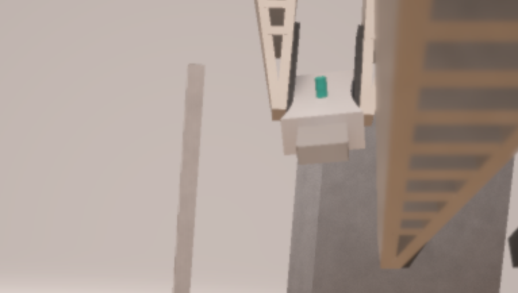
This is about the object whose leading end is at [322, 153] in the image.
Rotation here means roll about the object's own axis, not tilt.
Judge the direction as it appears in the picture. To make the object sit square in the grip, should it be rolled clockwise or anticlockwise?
Clockwise

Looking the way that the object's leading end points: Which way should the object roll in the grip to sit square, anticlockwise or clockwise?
Anticlockwise
